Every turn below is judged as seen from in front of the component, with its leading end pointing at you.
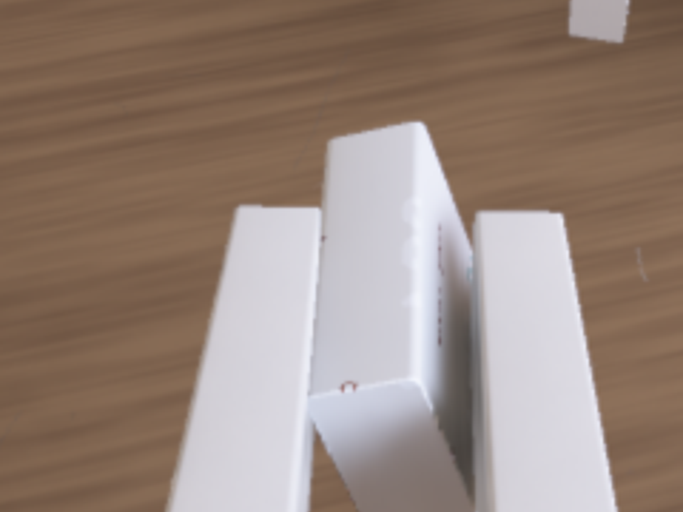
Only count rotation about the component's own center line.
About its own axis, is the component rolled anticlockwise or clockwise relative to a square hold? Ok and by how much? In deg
17° clockwise
